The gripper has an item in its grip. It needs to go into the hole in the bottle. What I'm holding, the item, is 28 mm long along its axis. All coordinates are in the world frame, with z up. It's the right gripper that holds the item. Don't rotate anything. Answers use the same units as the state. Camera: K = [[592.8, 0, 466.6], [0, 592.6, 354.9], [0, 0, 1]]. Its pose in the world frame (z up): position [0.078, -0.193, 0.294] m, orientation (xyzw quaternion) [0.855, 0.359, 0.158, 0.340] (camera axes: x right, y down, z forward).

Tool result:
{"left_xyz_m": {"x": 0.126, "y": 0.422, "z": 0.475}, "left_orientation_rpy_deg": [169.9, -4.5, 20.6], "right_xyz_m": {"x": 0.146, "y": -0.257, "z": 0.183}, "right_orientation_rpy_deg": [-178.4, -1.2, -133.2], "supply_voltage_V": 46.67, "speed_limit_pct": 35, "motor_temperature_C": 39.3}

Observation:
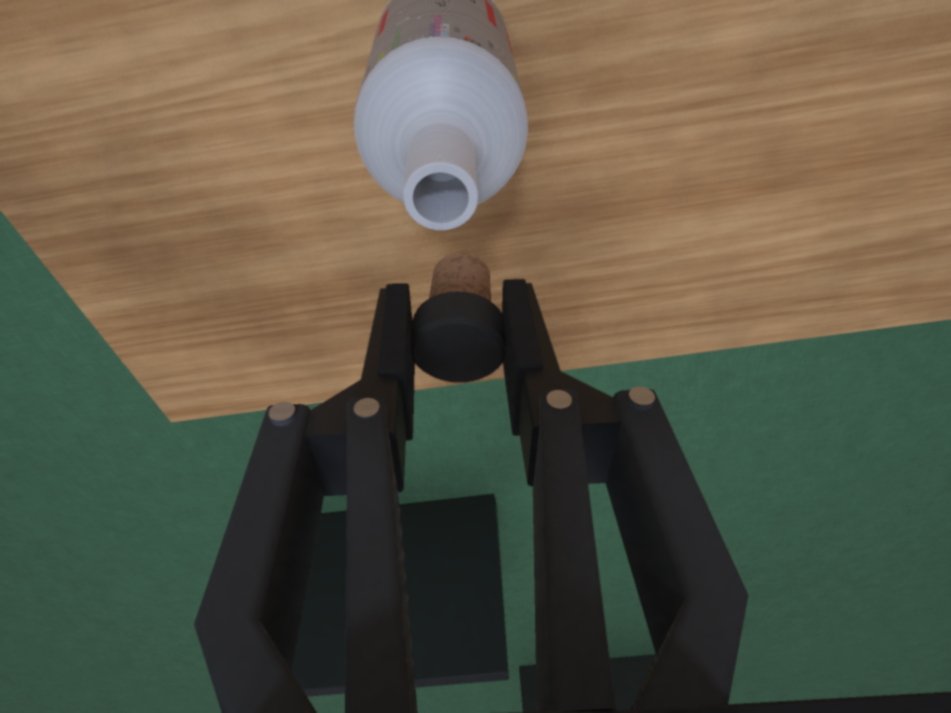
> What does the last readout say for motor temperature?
39.3 C
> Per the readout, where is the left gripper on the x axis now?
0.126 m
